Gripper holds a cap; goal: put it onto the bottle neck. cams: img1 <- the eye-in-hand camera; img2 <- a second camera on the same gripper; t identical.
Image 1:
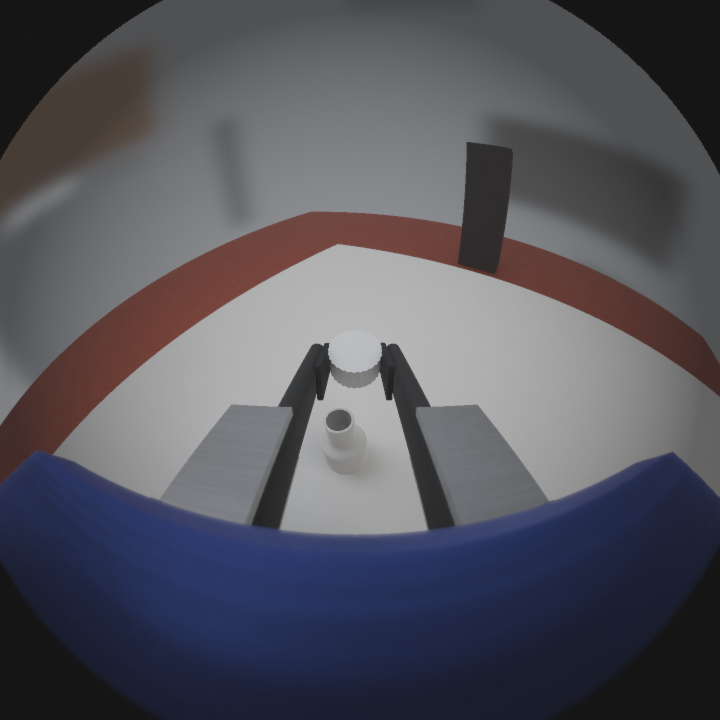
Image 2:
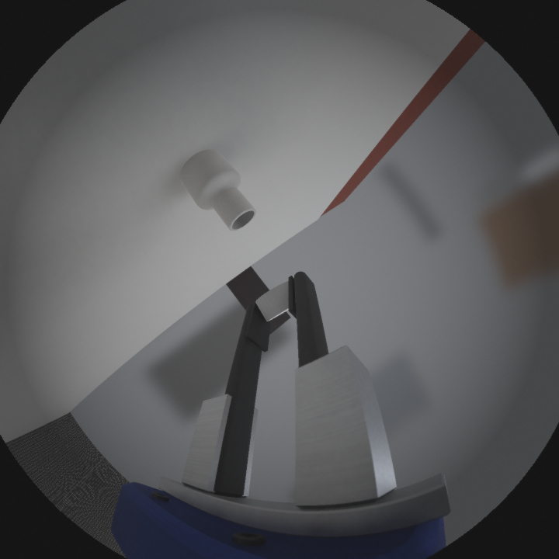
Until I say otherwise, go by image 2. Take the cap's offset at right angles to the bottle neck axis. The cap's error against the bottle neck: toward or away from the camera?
Away

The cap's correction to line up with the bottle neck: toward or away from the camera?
Toward

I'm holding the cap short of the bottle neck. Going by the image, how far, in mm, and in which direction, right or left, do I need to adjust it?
11 mm, right

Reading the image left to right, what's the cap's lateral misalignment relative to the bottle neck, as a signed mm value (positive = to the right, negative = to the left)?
-11 mm

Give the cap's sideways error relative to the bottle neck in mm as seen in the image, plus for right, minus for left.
-11 mm

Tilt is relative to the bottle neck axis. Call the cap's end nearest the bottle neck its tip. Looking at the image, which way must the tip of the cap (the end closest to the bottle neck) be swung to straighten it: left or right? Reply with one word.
left

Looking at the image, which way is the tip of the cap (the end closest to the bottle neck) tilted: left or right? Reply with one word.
right

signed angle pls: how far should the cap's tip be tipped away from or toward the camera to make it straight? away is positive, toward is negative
-8°

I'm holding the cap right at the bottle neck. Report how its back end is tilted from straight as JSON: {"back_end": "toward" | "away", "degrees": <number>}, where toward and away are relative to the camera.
{"back_end": "toward", "degrees": 8}
